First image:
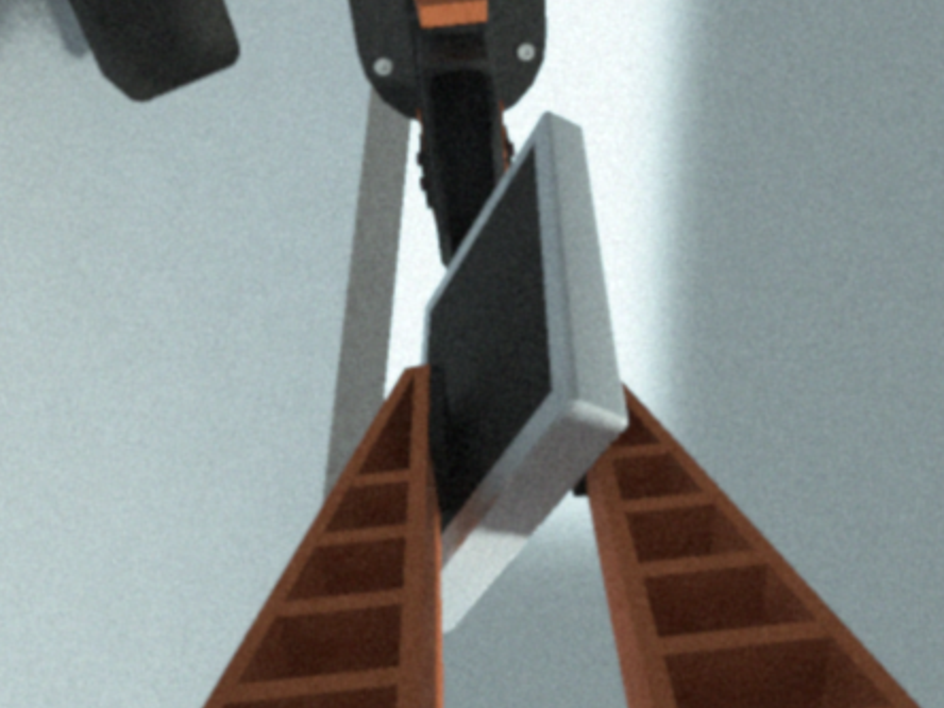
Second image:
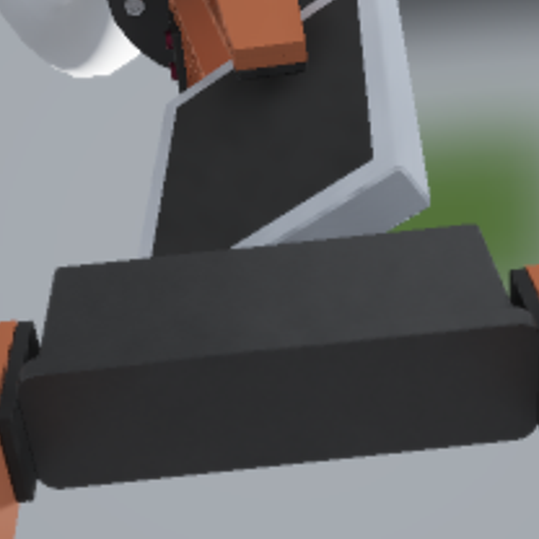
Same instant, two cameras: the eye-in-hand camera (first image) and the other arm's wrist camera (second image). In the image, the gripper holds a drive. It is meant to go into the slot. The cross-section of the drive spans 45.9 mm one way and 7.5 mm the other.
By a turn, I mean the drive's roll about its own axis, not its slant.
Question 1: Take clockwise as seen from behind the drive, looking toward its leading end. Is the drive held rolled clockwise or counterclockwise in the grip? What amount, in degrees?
Clockwise, 32 deg
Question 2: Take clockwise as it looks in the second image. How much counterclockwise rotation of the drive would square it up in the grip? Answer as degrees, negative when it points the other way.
-32
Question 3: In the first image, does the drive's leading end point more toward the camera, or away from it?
Away
